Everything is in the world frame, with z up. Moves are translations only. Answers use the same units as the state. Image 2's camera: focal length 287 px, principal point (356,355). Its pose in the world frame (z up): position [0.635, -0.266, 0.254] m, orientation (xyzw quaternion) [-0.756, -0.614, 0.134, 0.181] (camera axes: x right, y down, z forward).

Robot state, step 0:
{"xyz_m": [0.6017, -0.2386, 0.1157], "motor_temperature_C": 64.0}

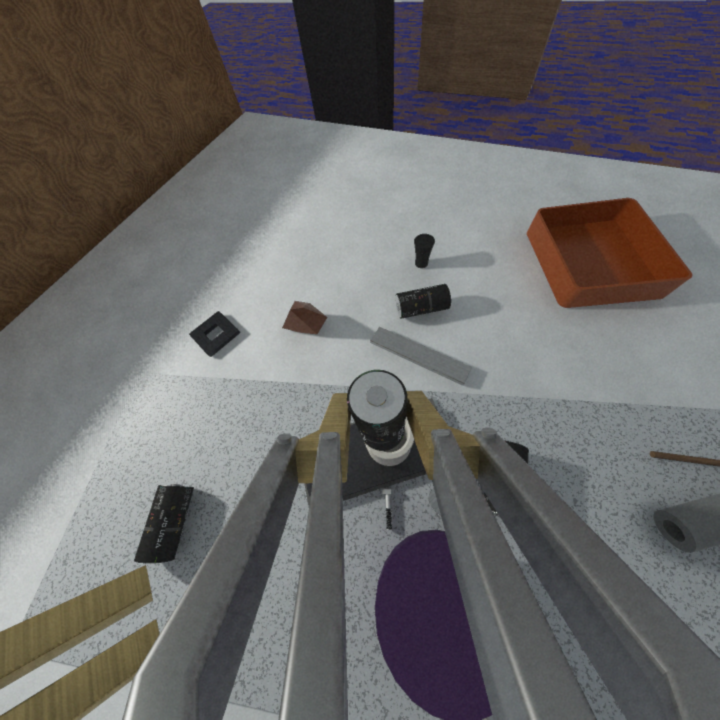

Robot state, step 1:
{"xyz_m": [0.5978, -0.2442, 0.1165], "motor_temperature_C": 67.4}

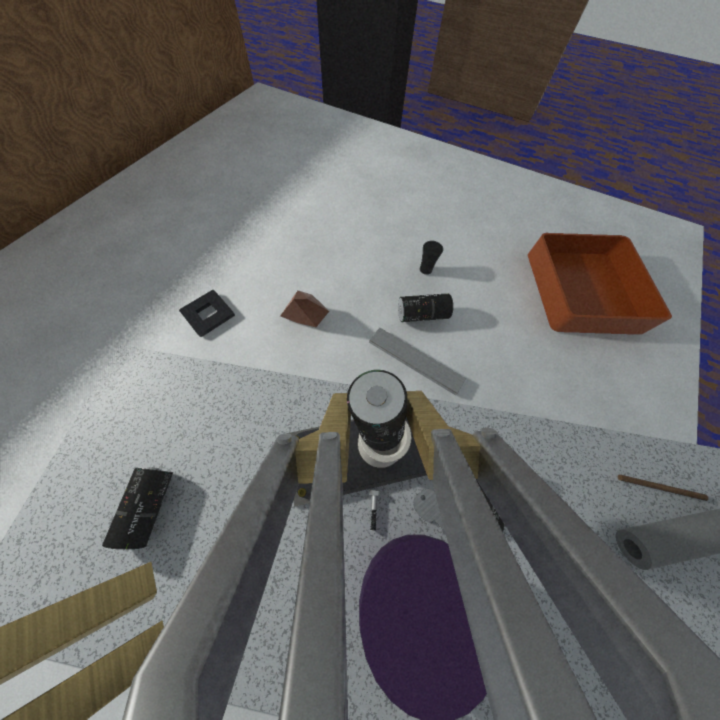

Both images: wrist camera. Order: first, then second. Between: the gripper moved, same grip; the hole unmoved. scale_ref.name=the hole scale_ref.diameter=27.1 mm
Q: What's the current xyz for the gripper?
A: [0.5978, -0.2442, 0.1165]
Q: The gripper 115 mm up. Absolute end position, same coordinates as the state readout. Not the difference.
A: [0.5978, -0.2442, 0.2315]
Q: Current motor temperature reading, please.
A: 67.4 C
